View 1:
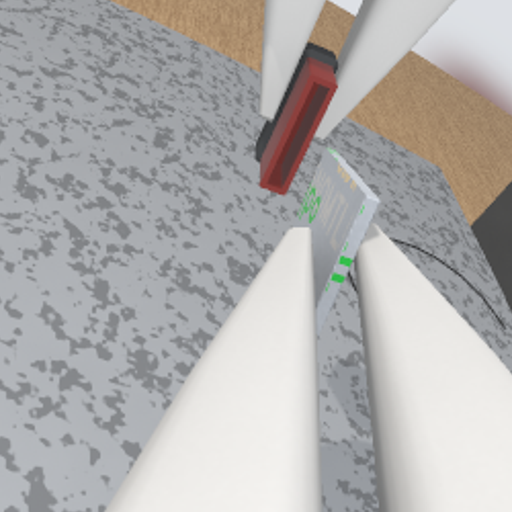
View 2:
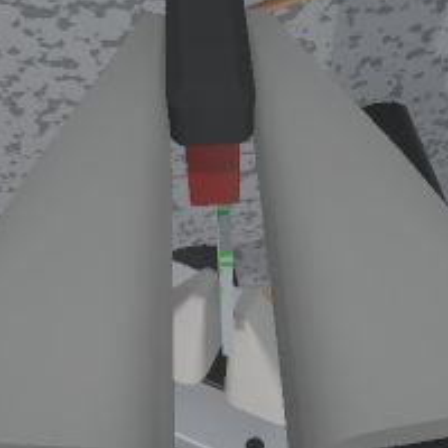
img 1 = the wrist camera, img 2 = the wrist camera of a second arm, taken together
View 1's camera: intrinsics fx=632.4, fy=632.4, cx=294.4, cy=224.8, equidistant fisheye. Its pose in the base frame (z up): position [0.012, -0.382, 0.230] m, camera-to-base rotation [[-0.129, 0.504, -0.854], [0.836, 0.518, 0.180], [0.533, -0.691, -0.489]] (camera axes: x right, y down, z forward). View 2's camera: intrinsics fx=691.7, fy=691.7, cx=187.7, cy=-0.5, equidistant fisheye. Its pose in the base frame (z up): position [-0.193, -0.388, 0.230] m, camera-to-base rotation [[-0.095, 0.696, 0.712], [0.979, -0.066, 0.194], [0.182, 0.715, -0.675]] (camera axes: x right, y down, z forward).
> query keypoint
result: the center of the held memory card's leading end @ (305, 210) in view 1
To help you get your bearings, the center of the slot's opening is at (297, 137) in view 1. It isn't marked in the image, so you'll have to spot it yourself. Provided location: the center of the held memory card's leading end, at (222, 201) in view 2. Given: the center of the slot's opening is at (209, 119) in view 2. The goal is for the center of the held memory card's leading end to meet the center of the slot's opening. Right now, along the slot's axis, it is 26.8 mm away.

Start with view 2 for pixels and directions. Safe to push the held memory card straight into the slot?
No. Swing the held memory card's back end 13.4° away from the camera, pivoting on its leading end. Move the held memory card 2 mm left and 3 mm toward the camera. Then guide it straight in.

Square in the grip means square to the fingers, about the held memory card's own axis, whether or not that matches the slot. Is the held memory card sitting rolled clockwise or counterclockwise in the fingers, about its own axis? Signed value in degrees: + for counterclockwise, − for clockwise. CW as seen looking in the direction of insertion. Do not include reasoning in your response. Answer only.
-26.7
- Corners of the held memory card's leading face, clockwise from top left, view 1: (325, 146), (336, 151), (285, 271), (274, 267)
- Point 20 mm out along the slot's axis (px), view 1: (300, 178)
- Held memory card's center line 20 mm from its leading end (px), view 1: (322, 249)
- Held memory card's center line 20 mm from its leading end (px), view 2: (224, 271)
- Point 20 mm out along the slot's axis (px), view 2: (212, 193)
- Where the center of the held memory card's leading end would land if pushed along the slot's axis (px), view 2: (221, 105)
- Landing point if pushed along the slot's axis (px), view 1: (300, 150)

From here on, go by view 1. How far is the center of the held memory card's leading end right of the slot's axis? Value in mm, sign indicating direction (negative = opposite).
0

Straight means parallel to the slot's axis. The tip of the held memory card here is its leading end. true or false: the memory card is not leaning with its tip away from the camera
false

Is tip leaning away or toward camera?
away
